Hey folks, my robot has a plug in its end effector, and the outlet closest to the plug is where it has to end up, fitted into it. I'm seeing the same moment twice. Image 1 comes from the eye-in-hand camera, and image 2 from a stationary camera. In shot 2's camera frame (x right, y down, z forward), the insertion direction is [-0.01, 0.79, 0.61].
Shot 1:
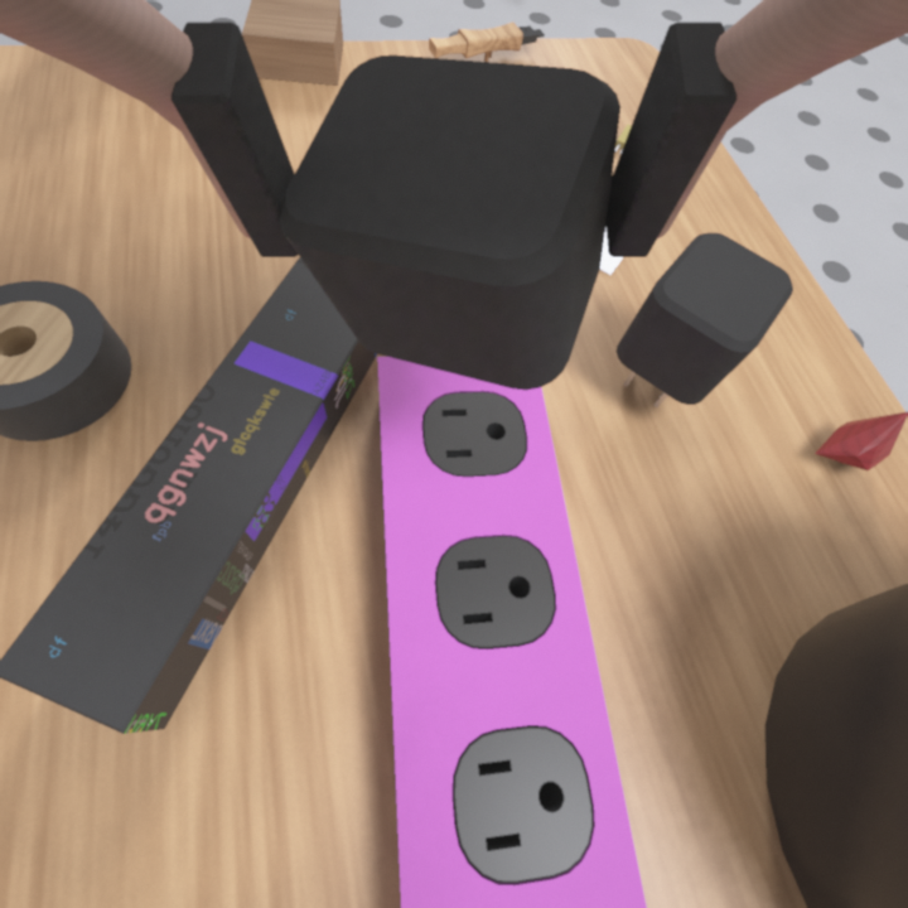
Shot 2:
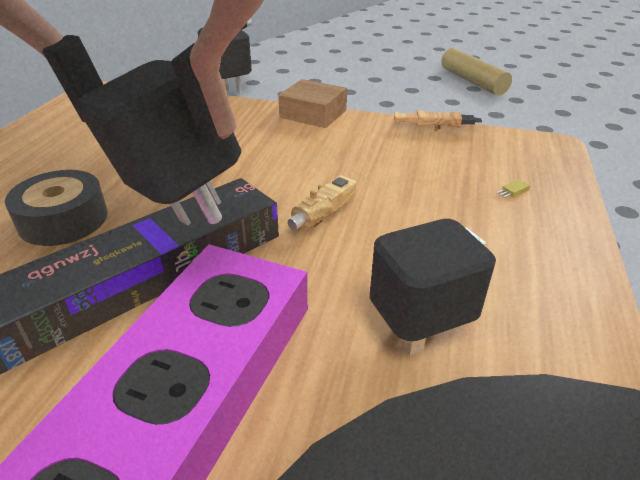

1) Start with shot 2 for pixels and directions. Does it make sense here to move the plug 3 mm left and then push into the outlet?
Not yet. That move goes the wrong way. Tilt the plug's rear end 17° right and 6° closer to the camera, pivoting on its tip. Turn it 27° counterclockwise, as seen from its rear end. Move the plug 3 mm right. Then guide it straight in.

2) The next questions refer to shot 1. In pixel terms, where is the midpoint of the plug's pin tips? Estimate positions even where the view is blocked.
(488, 349)

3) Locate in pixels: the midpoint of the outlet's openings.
(475, 432)

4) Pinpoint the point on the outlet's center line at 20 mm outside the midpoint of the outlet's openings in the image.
(486, 392)

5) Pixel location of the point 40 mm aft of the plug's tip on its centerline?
(452, 198)

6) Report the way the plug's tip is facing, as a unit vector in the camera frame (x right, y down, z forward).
[0.18, 0.31, 0.93]

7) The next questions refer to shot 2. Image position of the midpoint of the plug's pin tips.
(207, 216)

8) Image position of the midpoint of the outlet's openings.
(229, 298)

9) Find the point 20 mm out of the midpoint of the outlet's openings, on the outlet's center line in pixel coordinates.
(223, 258)

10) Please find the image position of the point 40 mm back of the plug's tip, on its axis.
(149, 108)

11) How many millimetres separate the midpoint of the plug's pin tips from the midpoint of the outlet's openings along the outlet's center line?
39 mm

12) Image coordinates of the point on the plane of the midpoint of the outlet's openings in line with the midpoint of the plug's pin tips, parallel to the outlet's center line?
(221, 299)

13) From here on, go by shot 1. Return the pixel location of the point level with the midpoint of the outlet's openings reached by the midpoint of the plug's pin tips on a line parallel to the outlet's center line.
(465, 437)

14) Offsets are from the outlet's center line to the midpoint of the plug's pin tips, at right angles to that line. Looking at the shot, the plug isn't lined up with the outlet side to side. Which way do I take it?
Right

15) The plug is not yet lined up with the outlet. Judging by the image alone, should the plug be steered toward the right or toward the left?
Toward the right

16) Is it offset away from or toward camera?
Toward

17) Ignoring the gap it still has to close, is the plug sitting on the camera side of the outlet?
Yes
